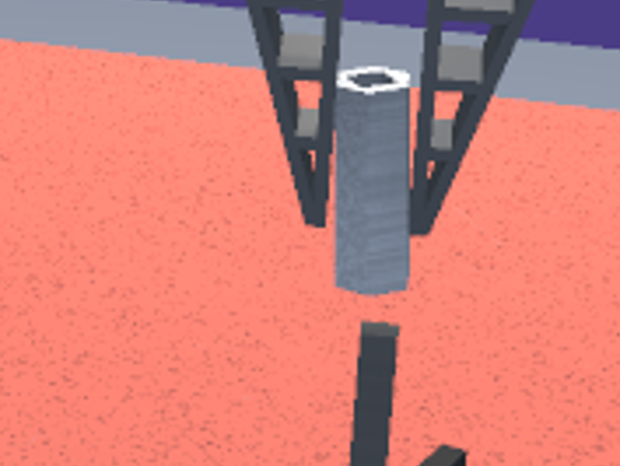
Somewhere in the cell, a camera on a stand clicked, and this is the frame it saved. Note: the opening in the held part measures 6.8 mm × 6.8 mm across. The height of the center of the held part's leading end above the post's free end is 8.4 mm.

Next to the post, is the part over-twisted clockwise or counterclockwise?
counterclockwise
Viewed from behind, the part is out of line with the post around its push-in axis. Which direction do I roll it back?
Clockwise
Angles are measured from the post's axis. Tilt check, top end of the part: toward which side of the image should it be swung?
Right
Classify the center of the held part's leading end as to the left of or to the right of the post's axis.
left
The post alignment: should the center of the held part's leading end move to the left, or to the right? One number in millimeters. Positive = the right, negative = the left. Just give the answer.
1.8
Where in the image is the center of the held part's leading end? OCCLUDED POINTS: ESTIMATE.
x=372, y=281
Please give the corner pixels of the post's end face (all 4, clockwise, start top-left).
x=361, y=320, x=399, y=324, x=398, y=337, x=360, y=333
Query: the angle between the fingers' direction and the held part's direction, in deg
10 degrees
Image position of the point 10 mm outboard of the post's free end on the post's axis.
x=384, y=273
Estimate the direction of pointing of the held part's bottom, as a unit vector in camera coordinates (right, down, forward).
[0.07, 0.95, 0.31]
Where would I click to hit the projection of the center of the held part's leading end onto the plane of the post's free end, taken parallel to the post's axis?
x=368, y=328
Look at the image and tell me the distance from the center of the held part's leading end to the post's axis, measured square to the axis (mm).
1.8 mm
